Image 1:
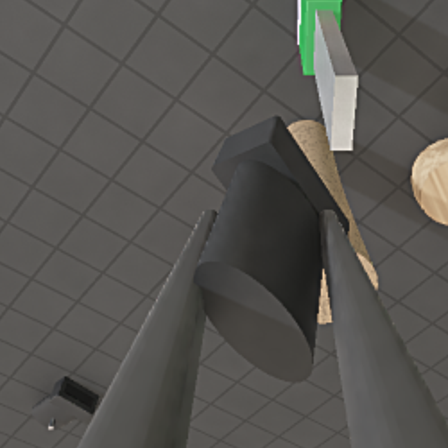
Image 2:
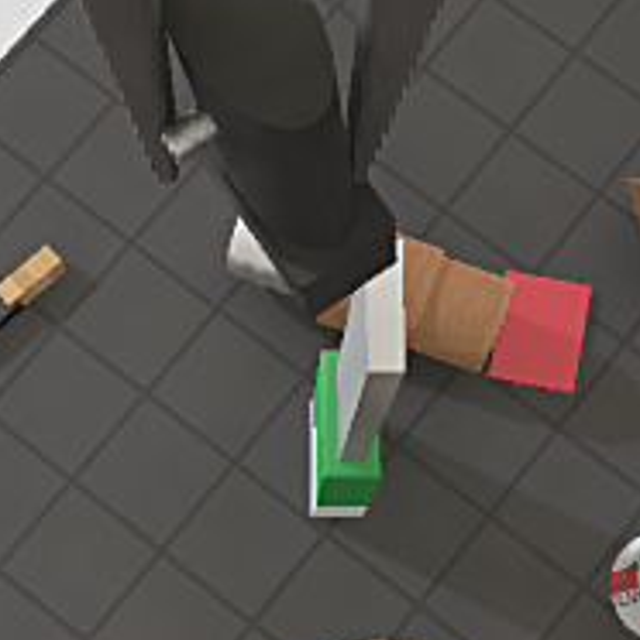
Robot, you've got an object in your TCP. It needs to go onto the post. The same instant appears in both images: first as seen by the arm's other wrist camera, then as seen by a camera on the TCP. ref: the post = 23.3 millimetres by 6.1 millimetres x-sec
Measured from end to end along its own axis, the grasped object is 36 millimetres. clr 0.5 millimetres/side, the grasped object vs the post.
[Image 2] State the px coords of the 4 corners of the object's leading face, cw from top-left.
(191, 147), (276, 87), (401, 261), (311, 321)
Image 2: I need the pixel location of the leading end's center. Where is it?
(293, 202)
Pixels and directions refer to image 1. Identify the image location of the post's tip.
(343, 114)
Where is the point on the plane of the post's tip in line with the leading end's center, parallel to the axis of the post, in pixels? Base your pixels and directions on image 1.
(284, 112)
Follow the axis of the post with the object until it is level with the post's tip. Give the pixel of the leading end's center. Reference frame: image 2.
(287, 300)
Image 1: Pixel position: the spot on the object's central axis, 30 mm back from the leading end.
(262, 291)
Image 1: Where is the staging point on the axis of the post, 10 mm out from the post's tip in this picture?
(348, 133)
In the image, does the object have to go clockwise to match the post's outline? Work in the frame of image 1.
Yes.
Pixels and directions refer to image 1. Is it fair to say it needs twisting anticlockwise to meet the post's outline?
No
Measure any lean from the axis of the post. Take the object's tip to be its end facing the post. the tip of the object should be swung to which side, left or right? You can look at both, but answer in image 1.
left
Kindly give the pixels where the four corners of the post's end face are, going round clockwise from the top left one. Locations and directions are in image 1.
(335, 76), (358, 76), (351, 150), (330, 150)
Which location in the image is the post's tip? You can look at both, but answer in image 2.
(385, 304)
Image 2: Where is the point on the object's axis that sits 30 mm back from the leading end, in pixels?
(251, 58)
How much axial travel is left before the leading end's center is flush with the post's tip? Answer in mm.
31.7 mm
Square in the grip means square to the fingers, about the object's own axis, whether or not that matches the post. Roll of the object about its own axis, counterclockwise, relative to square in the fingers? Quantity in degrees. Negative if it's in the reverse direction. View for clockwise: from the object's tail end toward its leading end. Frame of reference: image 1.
+32
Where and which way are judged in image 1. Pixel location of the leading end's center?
(288, 181)
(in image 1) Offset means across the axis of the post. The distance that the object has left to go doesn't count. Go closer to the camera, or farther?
Farther.
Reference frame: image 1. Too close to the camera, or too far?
Too close.
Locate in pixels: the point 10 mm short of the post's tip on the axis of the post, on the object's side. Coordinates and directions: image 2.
(393, 277)
